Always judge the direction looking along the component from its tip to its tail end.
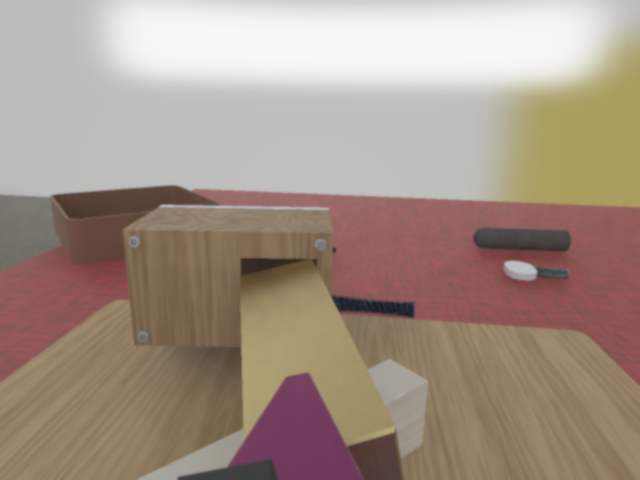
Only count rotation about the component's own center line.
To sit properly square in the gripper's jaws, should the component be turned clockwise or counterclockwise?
clockwise
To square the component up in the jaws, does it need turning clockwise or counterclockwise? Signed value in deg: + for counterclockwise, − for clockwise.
-2
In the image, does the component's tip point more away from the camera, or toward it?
away
